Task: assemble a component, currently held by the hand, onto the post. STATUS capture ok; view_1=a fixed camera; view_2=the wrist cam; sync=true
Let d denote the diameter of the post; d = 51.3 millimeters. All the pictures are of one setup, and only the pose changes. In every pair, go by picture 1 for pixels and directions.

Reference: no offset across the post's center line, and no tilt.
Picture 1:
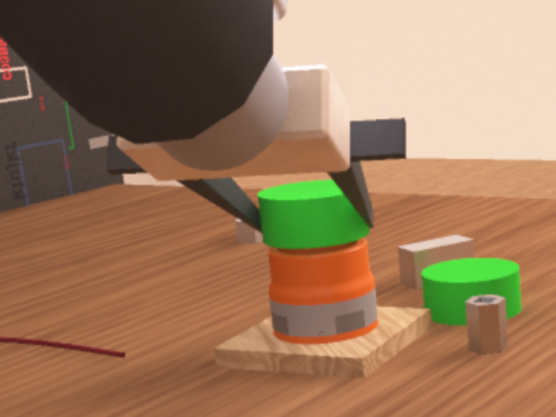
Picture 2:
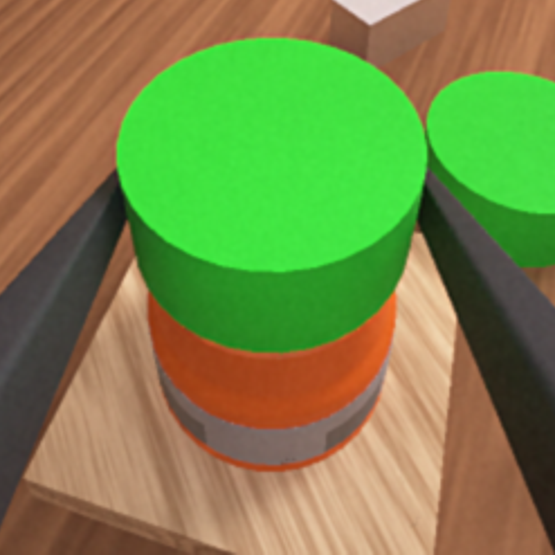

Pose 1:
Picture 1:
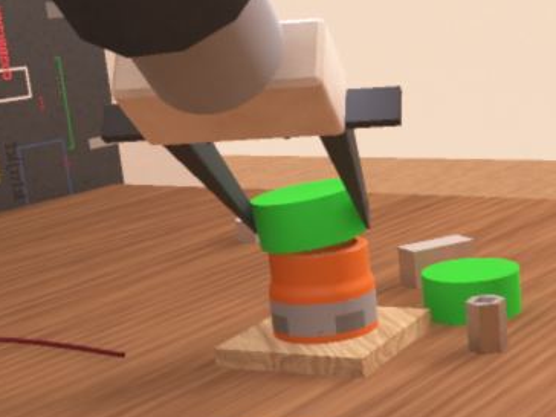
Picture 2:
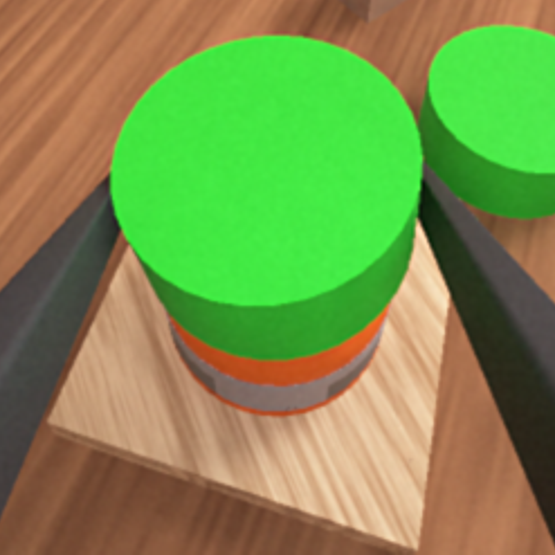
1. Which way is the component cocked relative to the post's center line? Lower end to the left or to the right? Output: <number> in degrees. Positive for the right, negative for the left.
6
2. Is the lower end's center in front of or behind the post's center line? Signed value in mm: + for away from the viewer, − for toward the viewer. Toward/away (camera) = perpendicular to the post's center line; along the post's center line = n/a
-4.9
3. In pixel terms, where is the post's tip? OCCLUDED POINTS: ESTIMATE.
[317, 244]
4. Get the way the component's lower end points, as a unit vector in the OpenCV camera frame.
[0.17, 0.94, 0.28]

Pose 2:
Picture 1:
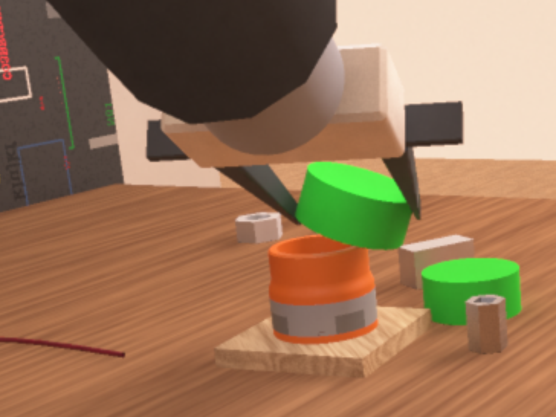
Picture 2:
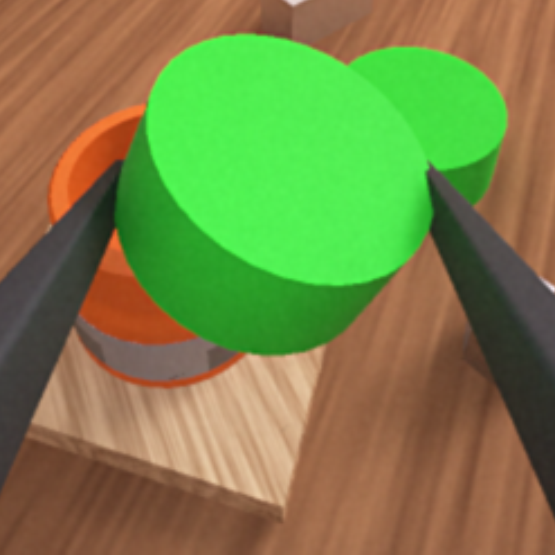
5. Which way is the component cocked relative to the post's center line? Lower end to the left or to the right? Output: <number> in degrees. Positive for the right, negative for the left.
-20
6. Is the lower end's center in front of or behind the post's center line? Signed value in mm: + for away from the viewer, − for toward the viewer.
-25.1
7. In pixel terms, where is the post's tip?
[317, 244]
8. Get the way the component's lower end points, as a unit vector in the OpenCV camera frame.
[-0.28, 0.90, 0.32]

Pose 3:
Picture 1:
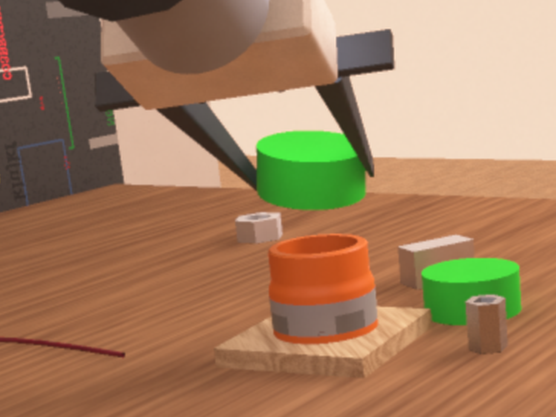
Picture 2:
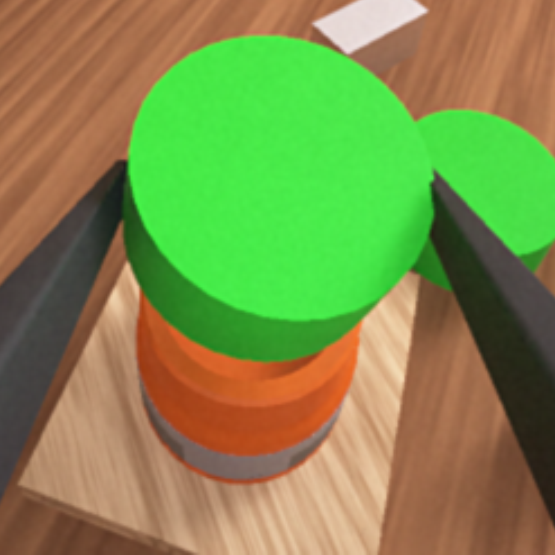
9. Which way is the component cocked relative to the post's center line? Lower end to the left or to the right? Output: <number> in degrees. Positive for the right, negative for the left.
-6
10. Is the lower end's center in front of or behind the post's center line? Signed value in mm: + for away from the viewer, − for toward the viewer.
0.4
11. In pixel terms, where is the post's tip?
[317, 244]
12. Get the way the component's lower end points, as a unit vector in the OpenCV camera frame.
[-0.05, 0.91, 0.42]
